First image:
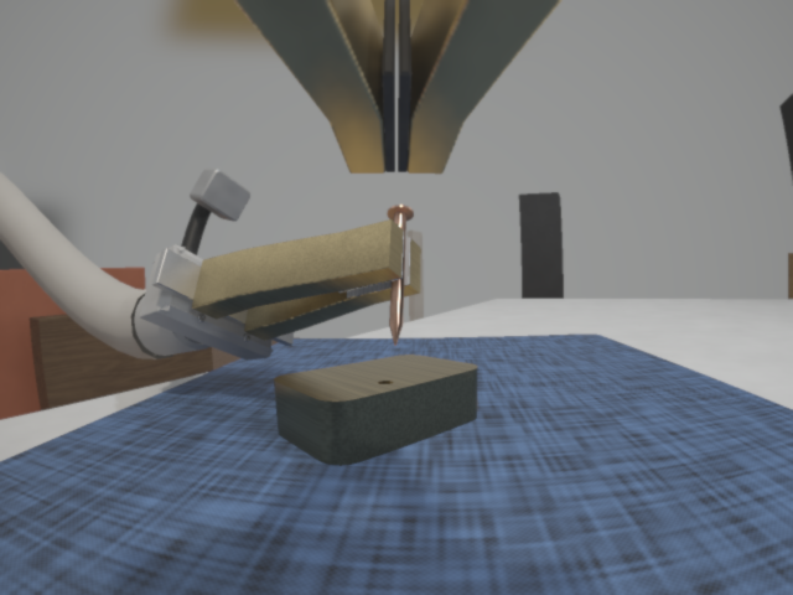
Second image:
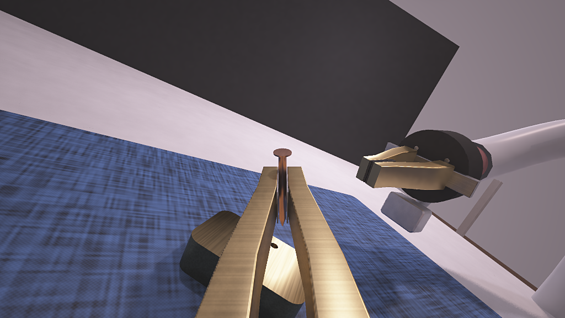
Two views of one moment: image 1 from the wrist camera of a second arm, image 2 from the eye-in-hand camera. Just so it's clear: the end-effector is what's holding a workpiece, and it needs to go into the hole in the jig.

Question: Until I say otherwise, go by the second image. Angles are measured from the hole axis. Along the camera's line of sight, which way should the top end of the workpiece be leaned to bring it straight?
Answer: Away from the camera
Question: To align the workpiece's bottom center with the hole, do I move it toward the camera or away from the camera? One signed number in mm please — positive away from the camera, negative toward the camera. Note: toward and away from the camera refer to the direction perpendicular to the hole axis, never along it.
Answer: -4.8
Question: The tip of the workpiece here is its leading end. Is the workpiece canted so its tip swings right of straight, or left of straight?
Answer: Right
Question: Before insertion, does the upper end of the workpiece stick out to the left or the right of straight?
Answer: left
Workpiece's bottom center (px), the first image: (395, 345)
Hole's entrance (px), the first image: (385, 382)
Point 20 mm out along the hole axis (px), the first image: (384, 333)
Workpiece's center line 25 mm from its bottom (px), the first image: (397, 287)
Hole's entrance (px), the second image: (274, 245)
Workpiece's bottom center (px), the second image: (282, 225)
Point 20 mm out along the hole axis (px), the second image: (285, 224)
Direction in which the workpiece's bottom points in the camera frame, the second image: [0.00, 0.90, 0.44]
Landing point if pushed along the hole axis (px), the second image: (274, 241)
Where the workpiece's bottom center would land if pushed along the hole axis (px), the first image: (396, 383)
